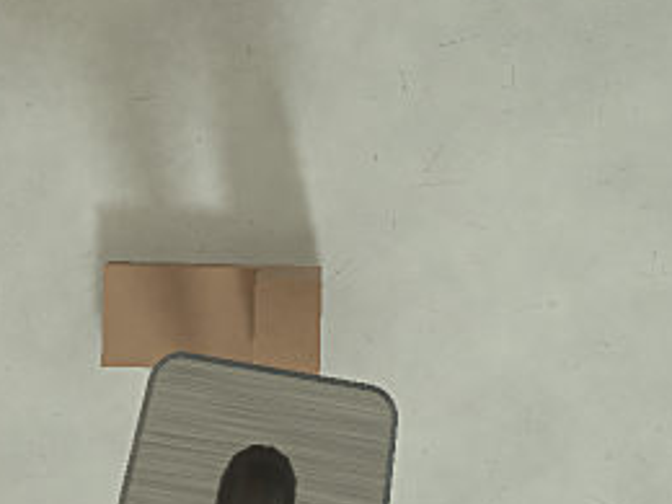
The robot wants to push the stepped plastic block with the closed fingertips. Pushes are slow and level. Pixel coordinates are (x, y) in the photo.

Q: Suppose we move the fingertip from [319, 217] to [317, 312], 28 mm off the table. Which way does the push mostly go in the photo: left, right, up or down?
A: down

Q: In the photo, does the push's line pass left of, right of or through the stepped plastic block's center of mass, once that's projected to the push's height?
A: Right of it

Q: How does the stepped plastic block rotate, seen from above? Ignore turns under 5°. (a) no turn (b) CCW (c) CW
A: c
